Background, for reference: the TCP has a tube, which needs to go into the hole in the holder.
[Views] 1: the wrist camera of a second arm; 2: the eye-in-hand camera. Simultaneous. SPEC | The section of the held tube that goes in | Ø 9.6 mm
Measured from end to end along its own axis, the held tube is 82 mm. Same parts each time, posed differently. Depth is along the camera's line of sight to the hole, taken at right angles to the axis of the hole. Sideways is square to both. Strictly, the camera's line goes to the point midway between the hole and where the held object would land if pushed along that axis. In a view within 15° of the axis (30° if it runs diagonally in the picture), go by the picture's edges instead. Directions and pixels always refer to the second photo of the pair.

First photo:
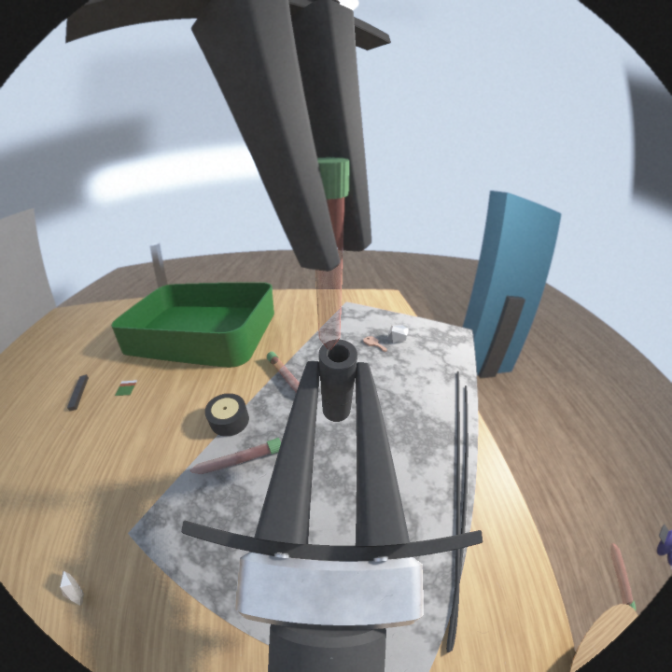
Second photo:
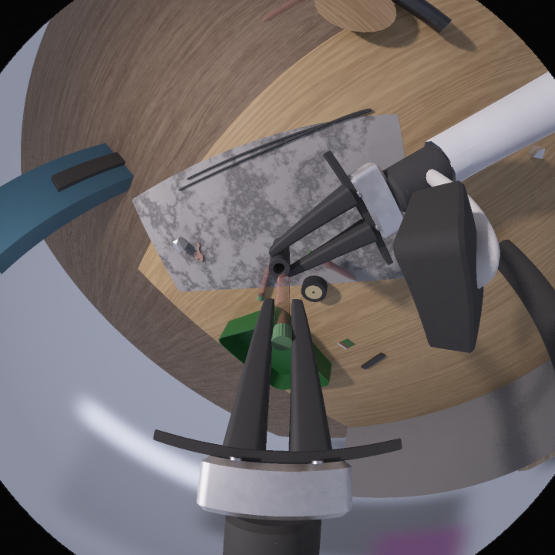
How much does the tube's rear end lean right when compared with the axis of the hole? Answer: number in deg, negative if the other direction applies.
0
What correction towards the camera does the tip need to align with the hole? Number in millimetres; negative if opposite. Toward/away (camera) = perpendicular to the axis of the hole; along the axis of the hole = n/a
1.8
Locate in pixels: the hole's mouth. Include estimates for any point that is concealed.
(279, 268)
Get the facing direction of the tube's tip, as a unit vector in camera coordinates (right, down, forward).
[0.05, -0.47, 0.88]

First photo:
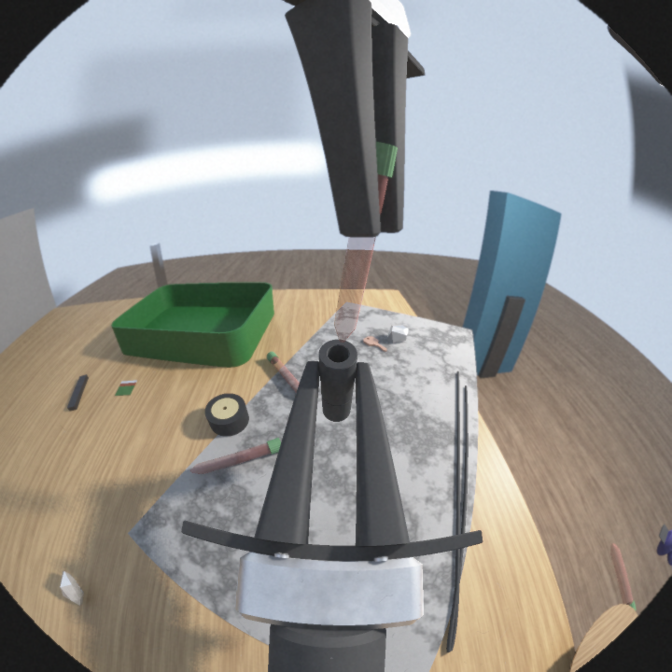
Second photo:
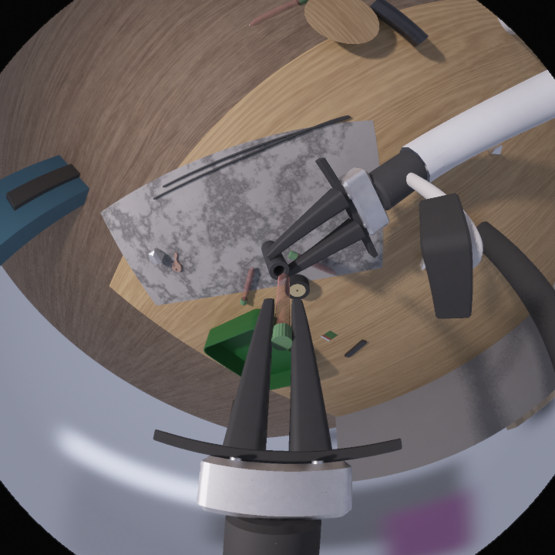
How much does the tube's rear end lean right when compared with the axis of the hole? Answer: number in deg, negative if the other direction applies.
-12
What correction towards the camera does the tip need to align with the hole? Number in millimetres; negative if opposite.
-2.2
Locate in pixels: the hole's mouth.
(279, 271)
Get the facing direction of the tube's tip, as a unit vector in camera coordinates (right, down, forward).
[0.05, -0.47, 0.88]

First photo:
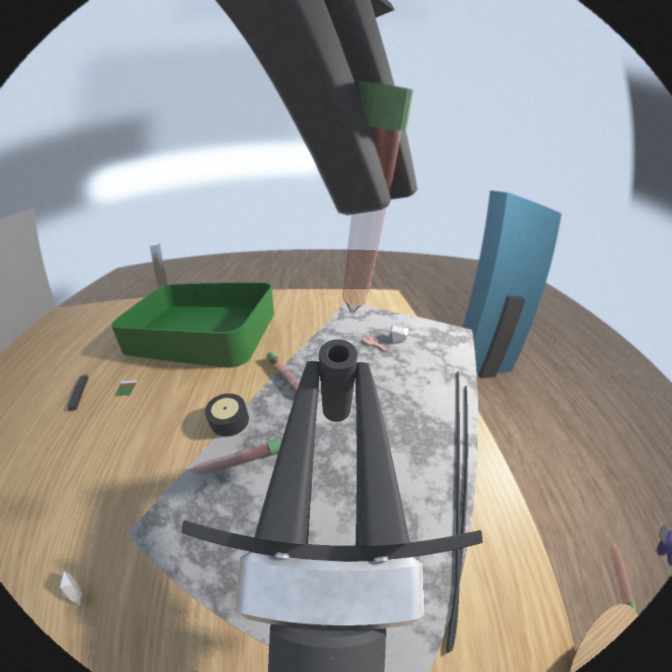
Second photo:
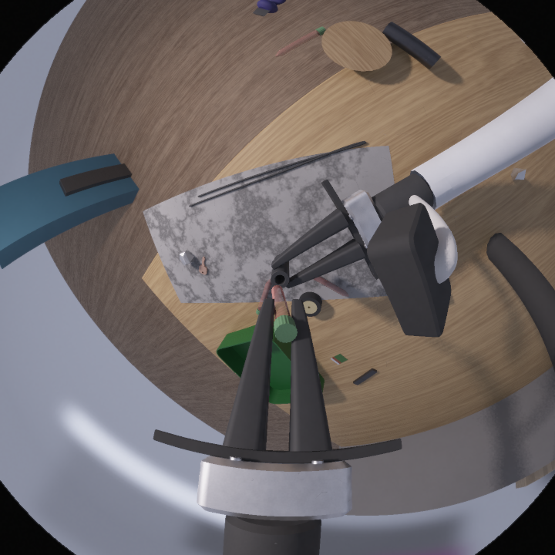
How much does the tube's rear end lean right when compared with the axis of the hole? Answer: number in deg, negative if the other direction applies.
5
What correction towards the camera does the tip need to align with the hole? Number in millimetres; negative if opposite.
-4.8
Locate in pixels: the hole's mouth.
(280, 279)
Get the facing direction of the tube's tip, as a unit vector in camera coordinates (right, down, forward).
[-0.06, -0.25, 0.97]

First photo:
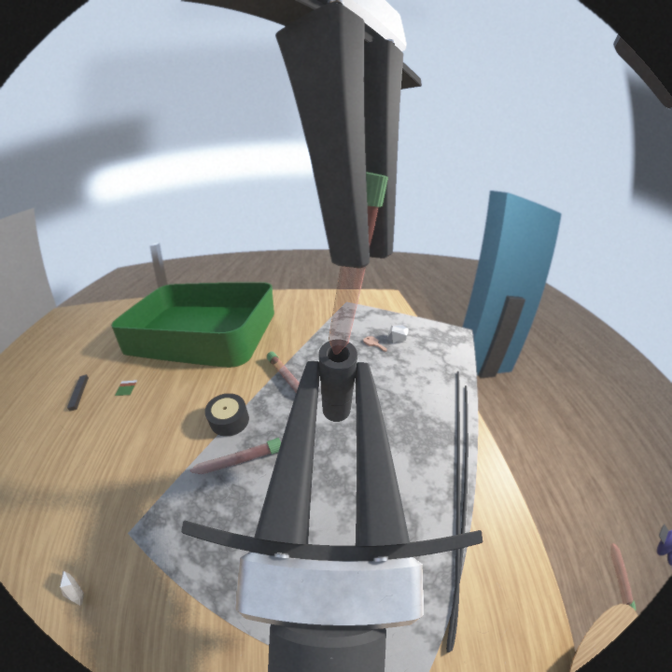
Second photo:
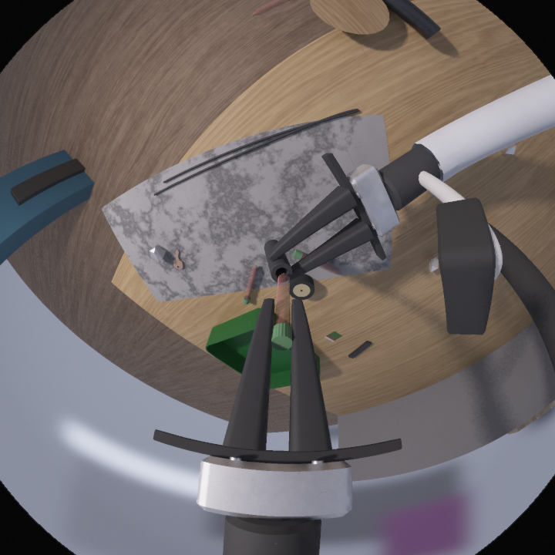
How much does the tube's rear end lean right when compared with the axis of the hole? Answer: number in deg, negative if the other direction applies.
-10
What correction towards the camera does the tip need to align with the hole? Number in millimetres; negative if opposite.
0.6
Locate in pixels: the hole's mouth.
(281, 273)
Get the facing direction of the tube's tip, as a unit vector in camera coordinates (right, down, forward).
[0.05, -0.47, 0.88]
